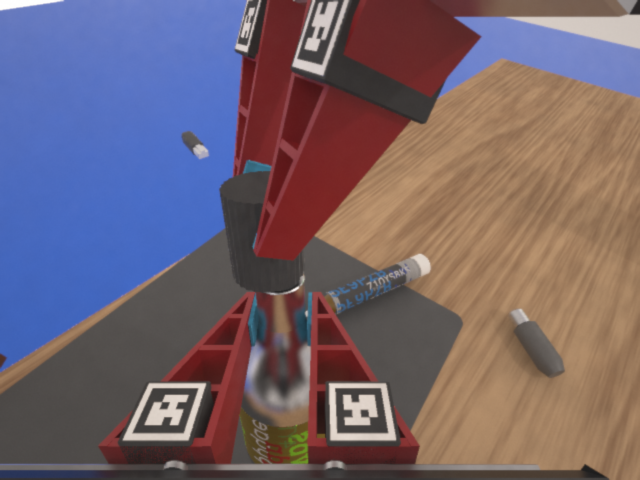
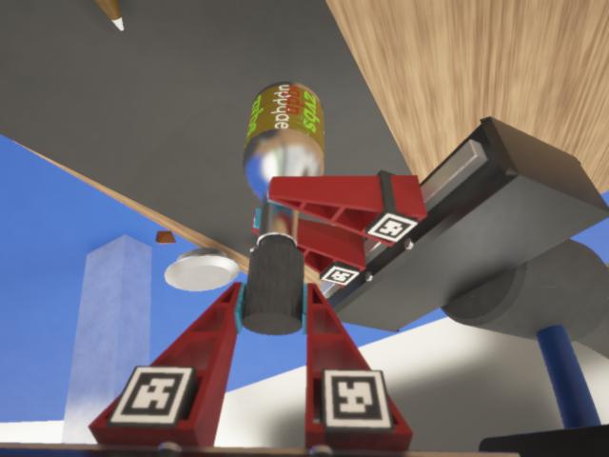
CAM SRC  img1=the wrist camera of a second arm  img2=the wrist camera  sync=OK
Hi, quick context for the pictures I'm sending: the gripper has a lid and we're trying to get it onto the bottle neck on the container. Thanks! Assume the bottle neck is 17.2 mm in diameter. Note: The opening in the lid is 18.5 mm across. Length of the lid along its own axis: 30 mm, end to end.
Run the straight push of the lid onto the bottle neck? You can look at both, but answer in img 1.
Not yet. Shift the lid 3 mm to the right and 1 mm further from the camera. Then guide it straight on.
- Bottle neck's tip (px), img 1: (279, 277)
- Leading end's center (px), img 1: (268, 269)
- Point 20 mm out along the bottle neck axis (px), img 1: (275, 226)
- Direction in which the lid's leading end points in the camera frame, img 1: [0.00, 0.85, 0.53]
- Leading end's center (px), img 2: (277, 258)
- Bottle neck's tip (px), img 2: (277, 245)
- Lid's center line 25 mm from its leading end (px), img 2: (273, 313)
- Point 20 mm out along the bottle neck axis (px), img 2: (273, 286)
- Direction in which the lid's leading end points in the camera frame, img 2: [0.02, -0.80, 0.60]
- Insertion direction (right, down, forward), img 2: [0.02, -0.80, 0.60]
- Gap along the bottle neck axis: 5 mm
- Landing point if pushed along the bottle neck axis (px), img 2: (278, 249)
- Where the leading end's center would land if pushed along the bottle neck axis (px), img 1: (269, 280)
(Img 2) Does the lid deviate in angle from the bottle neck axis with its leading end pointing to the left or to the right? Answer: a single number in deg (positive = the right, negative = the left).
0
